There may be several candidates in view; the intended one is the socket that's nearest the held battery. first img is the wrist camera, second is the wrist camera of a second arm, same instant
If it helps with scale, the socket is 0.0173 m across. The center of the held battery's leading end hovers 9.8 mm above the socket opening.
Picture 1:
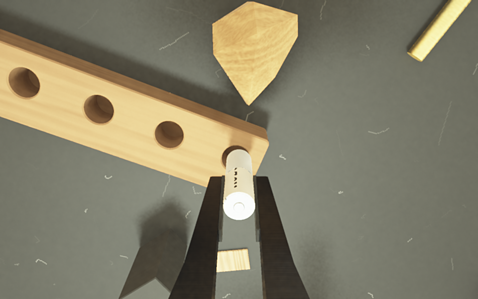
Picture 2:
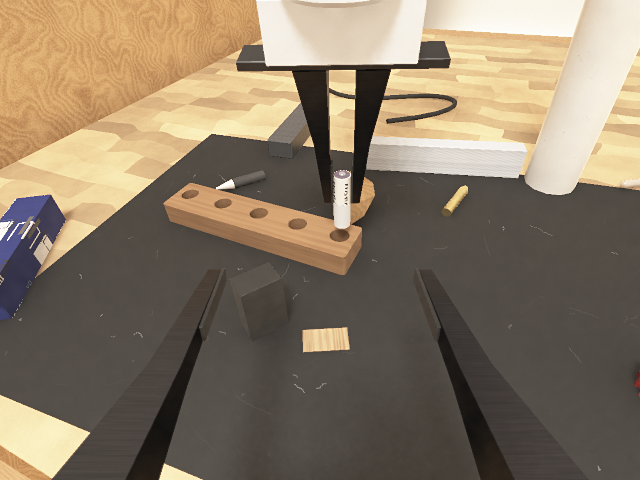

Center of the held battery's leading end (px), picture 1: (239, 160)
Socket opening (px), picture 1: (235, 159)
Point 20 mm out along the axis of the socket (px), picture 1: (235, 173)
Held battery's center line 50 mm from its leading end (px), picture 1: (239, 206)
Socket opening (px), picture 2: (339, 234)
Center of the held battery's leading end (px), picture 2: (342, 223)
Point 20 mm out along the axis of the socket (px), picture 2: (339, 216)
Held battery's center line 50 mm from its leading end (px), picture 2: (342, 174)
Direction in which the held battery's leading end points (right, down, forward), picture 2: [0.04, 0.75, 0.66]
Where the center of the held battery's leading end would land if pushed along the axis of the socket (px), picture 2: (342, 232)
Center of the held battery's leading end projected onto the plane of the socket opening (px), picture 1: (239, 154)
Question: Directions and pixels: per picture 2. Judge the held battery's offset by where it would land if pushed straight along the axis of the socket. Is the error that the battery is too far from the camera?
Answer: Yes
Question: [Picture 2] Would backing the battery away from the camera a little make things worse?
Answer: Yes
